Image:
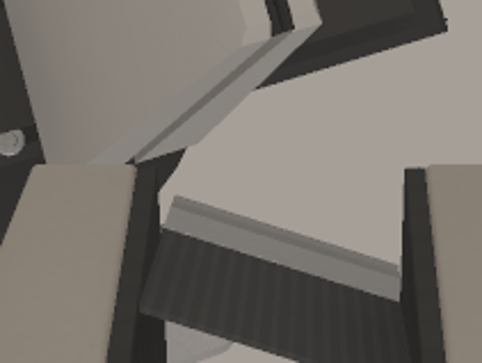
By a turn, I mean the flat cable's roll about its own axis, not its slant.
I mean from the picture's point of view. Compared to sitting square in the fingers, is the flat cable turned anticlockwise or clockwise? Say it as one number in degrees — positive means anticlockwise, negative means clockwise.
-18
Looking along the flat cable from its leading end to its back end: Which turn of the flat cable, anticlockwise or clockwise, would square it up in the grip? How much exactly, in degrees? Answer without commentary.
18 deg clockwise
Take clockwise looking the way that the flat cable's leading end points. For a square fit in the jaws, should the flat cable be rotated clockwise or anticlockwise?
anticlockwise
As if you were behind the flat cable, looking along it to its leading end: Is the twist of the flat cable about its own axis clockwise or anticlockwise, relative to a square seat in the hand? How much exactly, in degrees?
18 deg clockwise
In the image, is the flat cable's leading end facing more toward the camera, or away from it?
away
